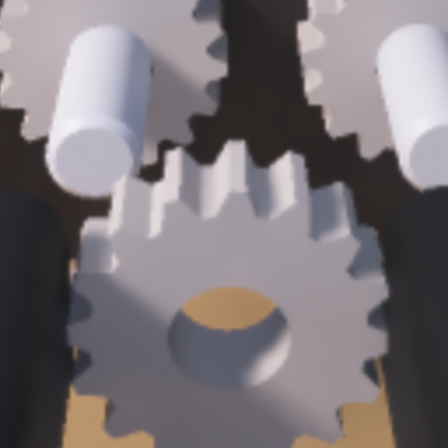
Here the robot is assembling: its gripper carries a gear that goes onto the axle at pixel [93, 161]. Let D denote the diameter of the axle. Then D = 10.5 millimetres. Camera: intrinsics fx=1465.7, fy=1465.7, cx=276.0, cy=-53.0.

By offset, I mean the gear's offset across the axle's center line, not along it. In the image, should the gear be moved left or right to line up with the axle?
Left

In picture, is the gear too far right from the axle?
Yes

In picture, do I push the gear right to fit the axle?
No
